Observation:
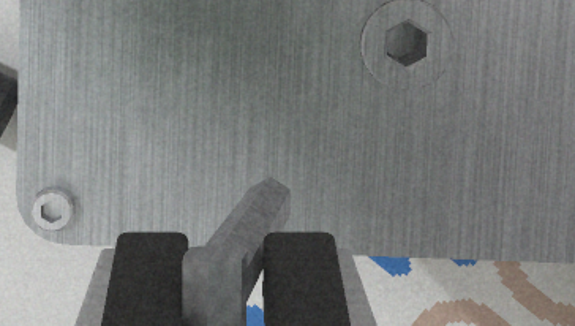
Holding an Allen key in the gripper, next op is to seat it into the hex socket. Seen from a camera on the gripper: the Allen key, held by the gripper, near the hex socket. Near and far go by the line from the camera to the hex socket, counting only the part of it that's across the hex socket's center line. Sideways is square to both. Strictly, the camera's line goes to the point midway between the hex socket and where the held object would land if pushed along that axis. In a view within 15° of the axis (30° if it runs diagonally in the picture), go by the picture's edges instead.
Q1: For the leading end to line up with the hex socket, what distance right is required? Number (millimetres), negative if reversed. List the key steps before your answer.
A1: Leading end at (270, 199), hex socket at (408, 45)
Gap along the axis ≈ 19.5 mm
Pushed straight in, it lands at (263, 149)
Its miss has a component of 176.0 px left
Scale that way ≈ 7.14 px/mm
Offset = 176.0 / 7.14 = 24.6 mm
Final answer: 24.6
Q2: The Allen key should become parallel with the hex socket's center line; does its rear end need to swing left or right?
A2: right
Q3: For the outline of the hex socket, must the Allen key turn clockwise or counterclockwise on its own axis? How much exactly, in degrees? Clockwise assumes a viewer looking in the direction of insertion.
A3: 2 degrees clockwise
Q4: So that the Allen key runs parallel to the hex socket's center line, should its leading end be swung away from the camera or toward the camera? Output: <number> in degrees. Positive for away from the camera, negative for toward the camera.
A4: -12
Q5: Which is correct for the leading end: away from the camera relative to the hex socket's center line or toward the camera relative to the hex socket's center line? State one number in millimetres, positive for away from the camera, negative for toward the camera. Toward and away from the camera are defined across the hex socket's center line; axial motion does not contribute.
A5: 4.1
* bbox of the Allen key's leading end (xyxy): [250, 177, 290, 222]
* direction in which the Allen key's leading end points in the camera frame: [0.19, 0.06, 0.98]
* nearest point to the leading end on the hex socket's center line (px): (442, 76)
